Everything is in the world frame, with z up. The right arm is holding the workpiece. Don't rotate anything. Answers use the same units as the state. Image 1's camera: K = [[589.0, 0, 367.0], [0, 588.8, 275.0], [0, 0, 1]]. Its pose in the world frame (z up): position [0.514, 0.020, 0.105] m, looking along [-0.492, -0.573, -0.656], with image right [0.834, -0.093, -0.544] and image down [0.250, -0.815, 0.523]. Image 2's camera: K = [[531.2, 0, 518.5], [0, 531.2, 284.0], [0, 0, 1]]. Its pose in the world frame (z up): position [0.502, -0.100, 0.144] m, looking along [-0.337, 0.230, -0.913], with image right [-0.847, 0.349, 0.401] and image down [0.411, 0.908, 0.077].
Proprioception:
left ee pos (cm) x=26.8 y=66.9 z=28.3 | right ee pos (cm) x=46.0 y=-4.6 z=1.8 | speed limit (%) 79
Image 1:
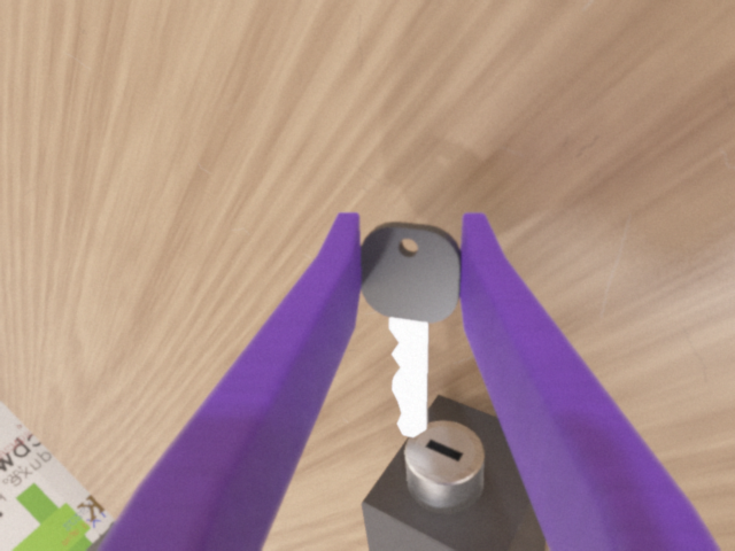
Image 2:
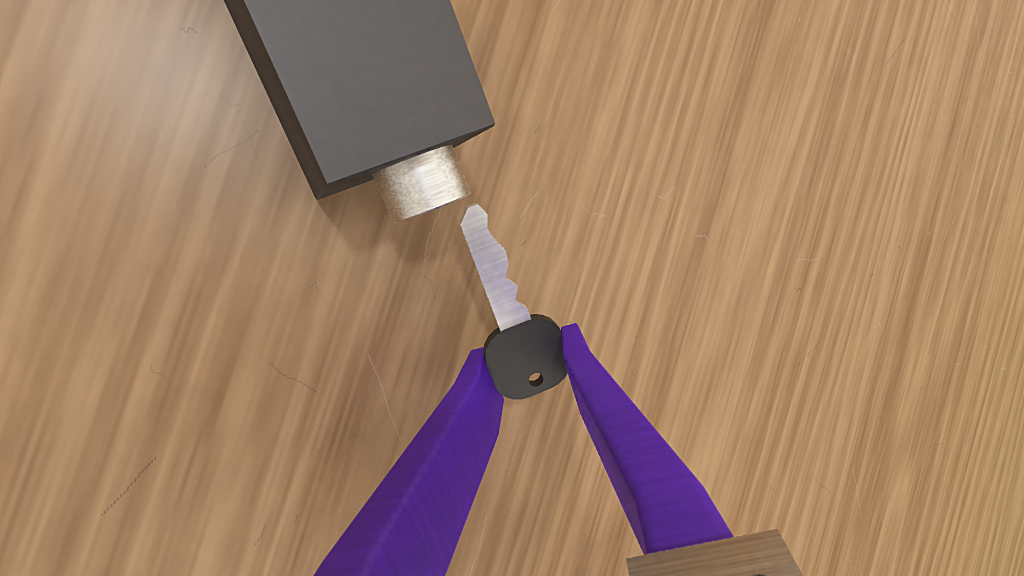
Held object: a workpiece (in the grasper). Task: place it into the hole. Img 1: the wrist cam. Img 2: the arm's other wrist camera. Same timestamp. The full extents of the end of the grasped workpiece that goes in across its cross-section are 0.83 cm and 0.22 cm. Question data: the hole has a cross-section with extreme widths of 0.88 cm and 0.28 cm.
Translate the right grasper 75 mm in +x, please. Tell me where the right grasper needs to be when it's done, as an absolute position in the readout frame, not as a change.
x=53.5 y=-4.6 z=1.8
